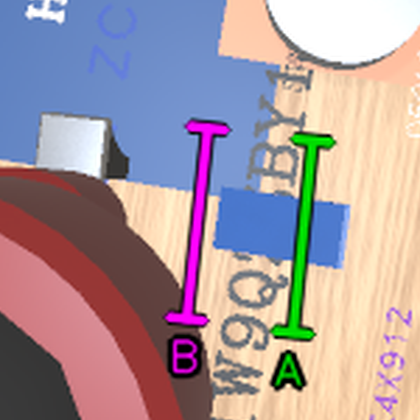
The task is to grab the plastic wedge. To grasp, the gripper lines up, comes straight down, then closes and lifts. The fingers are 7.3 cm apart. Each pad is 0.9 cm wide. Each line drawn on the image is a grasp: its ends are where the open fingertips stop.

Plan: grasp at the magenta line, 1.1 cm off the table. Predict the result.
The fingers miss it, and close on air.
